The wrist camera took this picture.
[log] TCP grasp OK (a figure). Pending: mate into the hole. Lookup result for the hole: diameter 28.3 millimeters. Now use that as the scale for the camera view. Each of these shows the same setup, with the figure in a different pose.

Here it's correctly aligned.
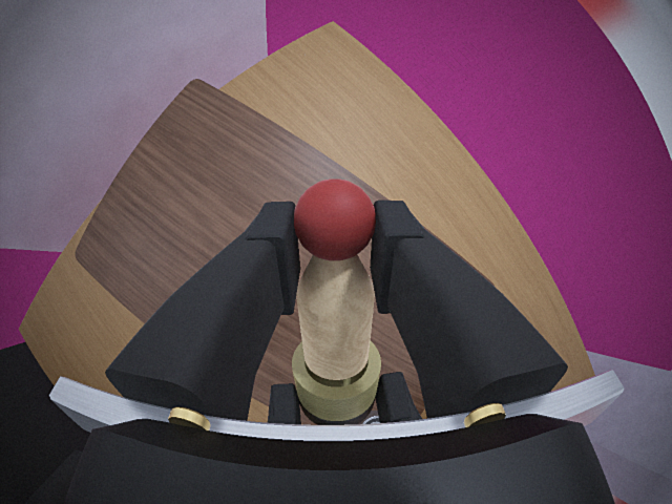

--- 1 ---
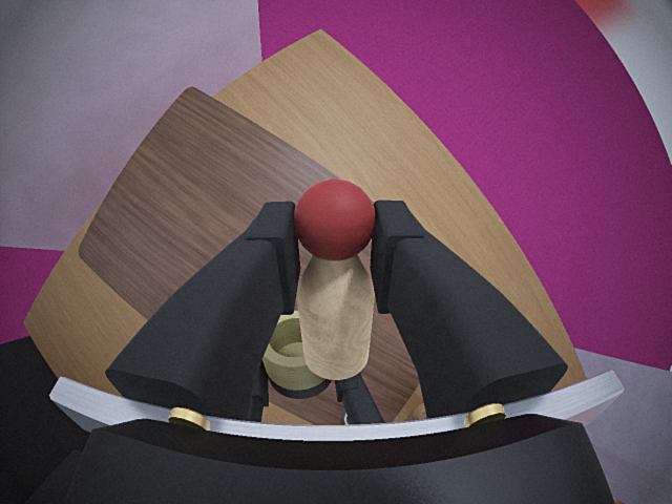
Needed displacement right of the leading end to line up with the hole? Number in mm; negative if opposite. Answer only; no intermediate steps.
-18.8
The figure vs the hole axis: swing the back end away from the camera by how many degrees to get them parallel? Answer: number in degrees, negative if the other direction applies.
0
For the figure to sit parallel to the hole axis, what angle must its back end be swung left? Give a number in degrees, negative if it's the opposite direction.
0
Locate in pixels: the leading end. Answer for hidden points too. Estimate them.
(336, 354)
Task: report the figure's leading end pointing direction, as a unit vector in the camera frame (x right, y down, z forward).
[0.01, 0.85, 0.52]
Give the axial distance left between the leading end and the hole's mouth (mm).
13.7 mm

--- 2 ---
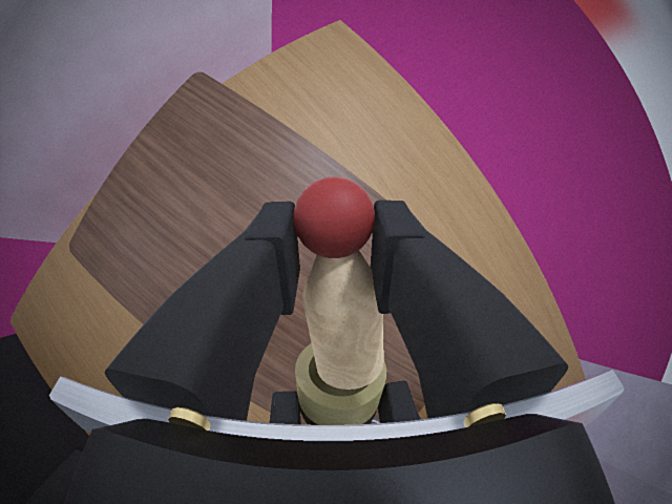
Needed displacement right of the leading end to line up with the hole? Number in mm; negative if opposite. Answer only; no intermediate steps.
-3.6
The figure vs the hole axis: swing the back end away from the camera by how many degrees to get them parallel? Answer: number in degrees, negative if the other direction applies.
-6
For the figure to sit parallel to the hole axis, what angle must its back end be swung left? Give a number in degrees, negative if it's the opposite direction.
-8
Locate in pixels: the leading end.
(350, 364)
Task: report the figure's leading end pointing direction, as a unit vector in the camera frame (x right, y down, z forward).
[0.10, 0.90, 0.42]
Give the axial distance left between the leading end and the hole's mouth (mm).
5.5 mm

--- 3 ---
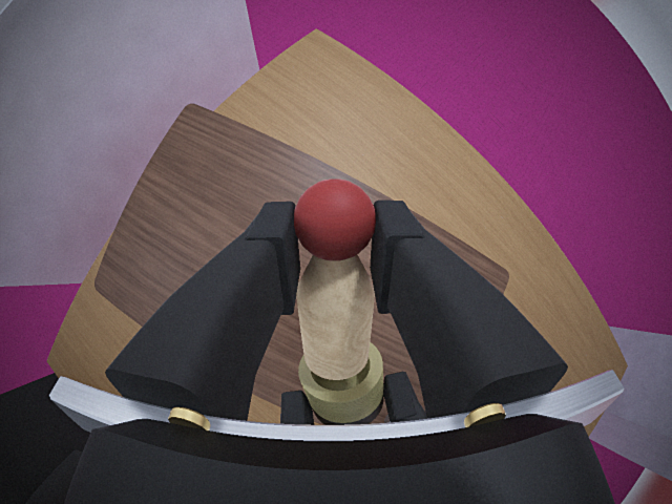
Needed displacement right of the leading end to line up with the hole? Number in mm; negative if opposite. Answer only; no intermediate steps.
+0.6
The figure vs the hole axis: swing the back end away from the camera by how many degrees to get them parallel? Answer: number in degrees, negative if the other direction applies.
+2
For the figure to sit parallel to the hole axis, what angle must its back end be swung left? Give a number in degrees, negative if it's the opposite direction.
+7
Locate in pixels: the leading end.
(336, 354)
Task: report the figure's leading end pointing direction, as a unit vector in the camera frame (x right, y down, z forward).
[0.01, 0.85, 0.52]
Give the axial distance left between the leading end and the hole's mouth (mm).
11.7 mm

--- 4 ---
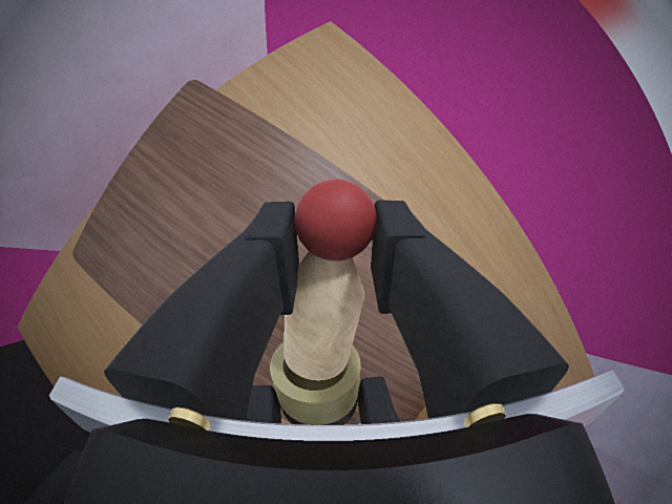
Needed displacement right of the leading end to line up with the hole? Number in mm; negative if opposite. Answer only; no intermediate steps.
-0.9
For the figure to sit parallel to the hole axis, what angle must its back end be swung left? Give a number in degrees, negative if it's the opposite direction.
+8
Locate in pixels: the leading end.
(316, 354)
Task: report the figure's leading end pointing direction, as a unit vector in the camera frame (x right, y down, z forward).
[-0.13, 0.85, 0.51]
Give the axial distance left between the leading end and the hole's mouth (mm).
3.9 mm

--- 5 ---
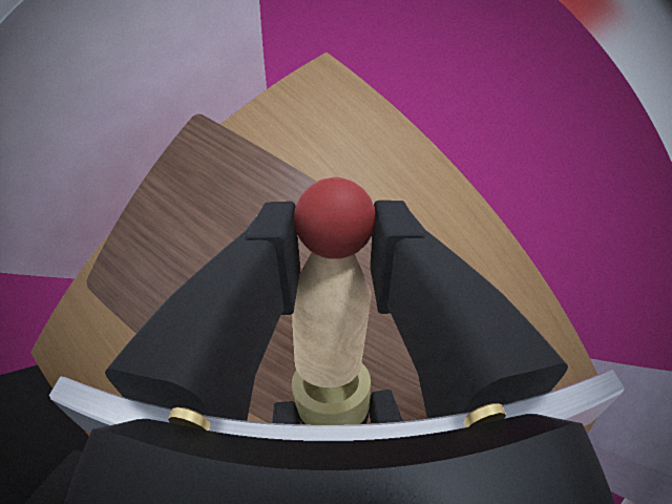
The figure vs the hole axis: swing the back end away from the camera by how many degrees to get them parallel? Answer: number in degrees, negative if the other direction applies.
0
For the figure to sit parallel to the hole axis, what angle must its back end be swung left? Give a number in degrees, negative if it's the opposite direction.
+6
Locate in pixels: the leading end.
(327, 362)
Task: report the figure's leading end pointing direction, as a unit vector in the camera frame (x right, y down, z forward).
[-0.05, 0.90, 0.44]
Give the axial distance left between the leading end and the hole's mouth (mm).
25.3 mm

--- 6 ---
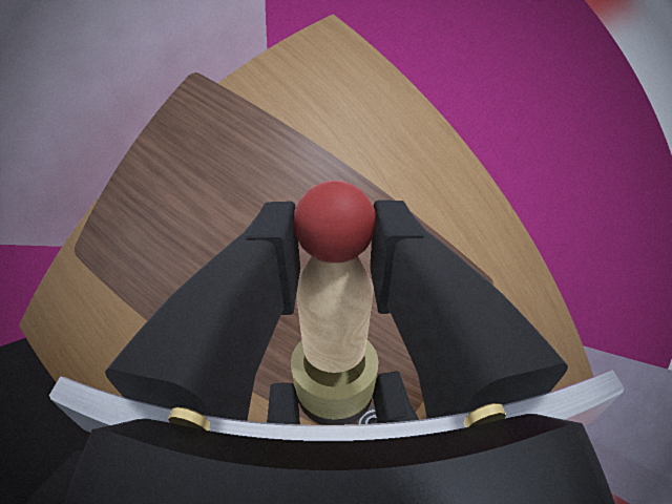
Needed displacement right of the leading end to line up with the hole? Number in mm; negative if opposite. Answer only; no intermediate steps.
-0.1
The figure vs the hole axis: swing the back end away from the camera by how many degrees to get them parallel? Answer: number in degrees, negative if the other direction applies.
+3
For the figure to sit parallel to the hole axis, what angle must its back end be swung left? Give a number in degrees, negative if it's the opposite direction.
0
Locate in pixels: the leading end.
(334, 346)
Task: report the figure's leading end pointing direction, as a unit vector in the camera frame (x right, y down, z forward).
[0.00, 0.81, 0.59]
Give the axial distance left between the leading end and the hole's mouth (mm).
6.3 mm

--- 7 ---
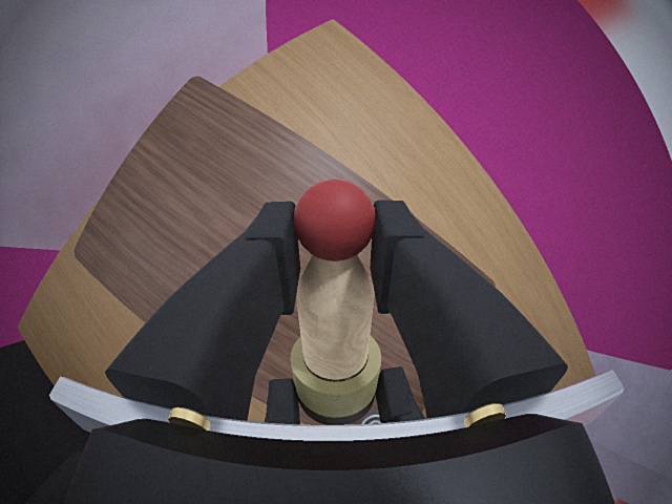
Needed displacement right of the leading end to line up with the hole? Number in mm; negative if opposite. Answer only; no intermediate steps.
+0.1
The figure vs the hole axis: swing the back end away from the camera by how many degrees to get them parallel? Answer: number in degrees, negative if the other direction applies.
0
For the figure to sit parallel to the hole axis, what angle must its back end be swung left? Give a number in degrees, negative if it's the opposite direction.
0
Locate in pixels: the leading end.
(335, 353)
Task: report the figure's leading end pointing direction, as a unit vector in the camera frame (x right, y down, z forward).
[0.00, 0.85, 0.53]
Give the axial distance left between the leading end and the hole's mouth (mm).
1.1 mm
